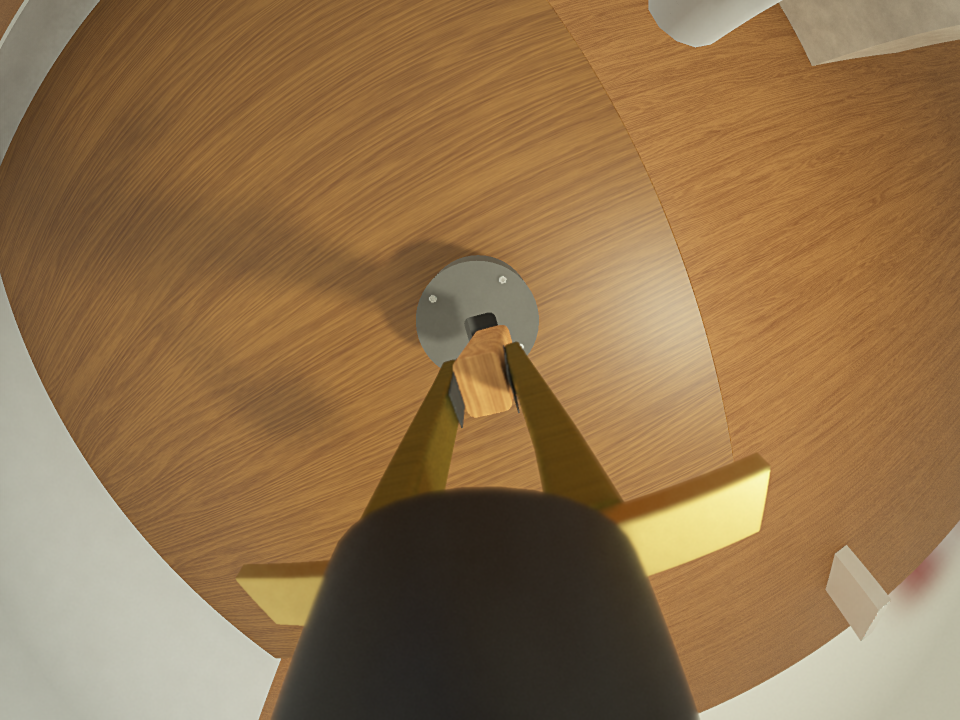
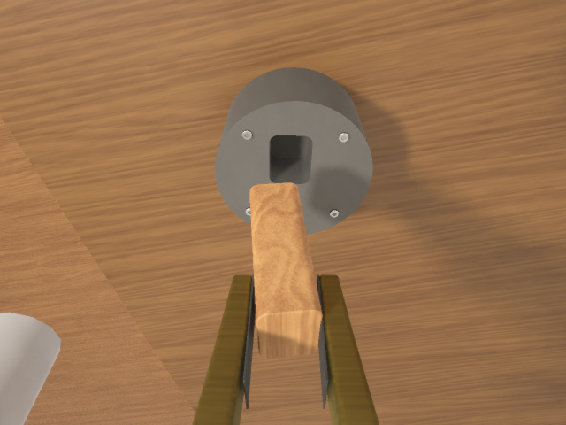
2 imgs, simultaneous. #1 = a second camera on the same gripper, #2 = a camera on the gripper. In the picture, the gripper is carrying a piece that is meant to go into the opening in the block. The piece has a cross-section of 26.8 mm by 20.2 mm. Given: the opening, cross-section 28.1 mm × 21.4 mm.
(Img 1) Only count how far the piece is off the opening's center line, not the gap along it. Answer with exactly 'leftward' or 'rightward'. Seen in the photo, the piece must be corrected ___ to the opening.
leftward

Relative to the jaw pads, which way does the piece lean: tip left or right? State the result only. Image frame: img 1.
Right

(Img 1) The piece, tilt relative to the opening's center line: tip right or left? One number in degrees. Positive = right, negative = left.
+7

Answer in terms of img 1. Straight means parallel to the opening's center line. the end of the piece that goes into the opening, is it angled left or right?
right

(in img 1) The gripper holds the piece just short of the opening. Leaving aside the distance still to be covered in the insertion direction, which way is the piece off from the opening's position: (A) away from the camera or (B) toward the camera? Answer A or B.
B
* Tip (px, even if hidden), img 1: (496, 350)
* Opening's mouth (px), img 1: (483, 334)
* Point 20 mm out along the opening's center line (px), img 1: (483, 343)
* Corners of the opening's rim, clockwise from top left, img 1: (462, 319), (494, 310), (504, 350), (474, 358)
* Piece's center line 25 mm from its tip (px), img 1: (491, 362)
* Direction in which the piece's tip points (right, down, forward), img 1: [0.13, -0.27, 0.95]
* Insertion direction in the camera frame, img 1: [0.01, -0.34, 0.94]
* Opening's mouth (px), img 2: (290, 160)
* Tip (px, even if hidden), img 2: (274, 207)
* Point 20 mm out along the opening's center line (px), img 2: (290, 182)
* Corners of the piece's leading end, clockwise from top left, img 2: (250, 185), (297, 182), (295, 227), (253, 229)
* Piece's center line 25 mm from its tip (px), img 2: (279, 251)
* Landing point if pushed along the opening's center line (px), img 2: (276, 160)
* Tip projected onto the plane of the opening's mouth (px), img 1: (494, 331)
